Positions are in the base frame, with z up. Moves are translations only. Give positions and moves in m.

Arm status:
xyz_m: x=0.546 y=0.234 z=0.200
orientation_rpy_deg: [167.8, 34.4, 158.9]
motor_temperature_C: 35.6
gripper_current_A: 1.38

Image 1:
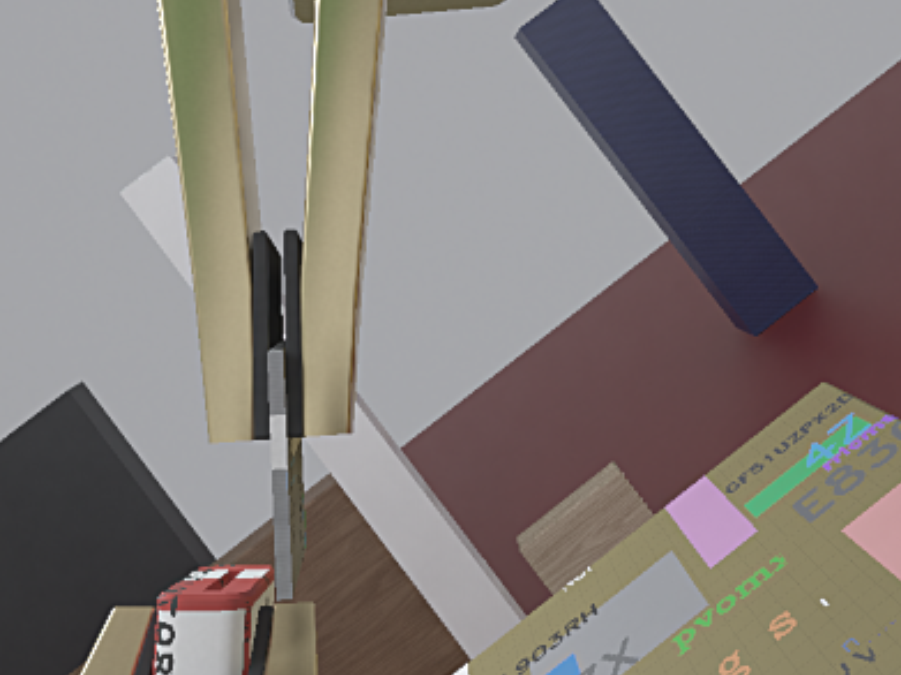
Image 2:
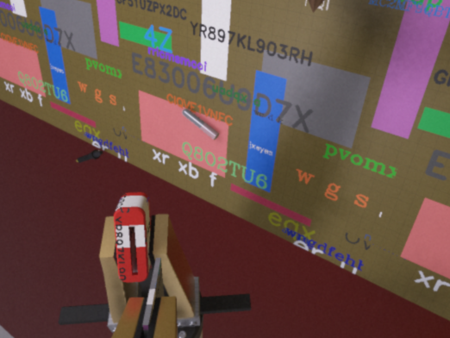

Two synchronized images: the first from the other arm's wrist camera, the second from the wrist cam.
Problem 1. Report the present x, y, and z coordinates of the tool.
x=0.546 y=0.234 z=0.200
